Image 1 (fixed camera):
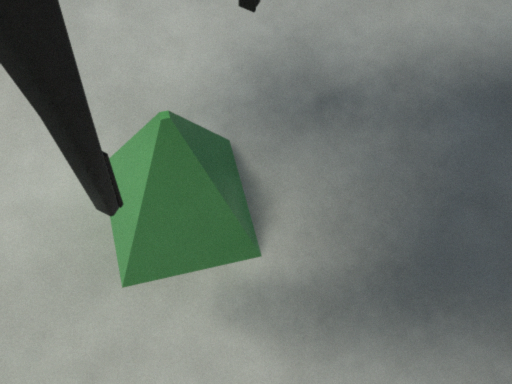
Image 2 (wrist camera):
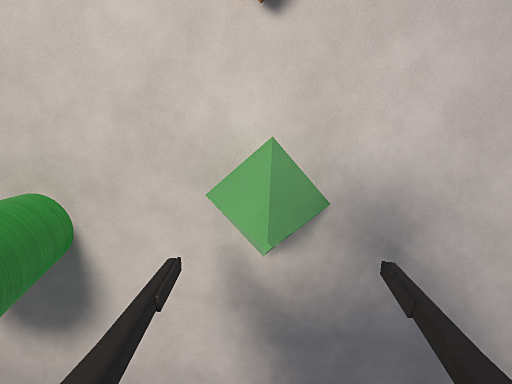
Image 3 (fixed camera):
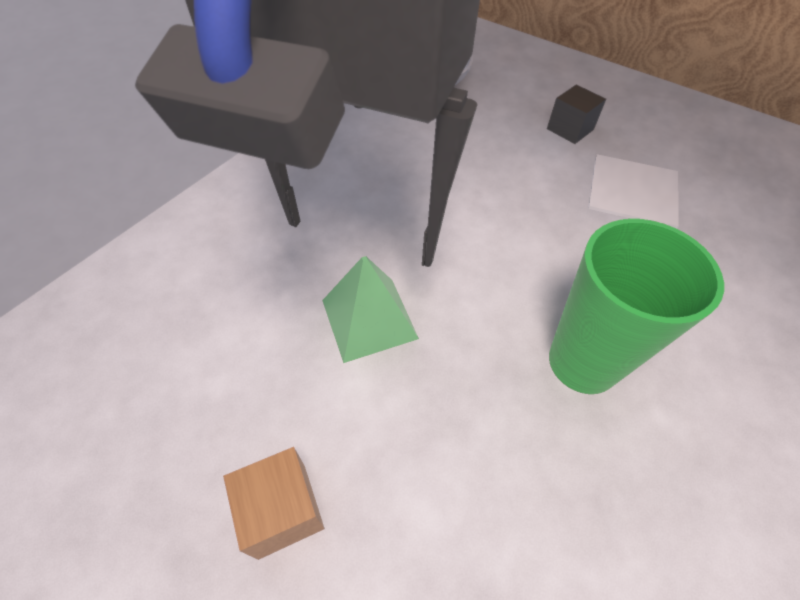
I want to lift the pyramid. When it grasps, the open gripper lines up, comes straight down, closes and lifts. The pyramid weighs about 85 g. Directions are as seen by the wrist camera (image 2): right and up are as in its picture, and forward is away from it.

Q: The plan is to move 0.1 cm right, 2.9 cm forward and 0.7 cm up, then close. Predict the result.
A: It slips out as the fingers close.

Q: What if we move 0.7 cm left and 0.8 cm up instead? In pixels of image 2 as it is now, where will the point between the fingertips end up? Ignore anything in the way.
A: [263, 246]

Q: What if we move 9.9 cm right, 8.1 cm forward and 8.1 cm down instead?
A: [415, 356]

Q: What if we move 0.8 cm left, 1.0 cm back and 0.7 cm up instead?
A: [262, 253]
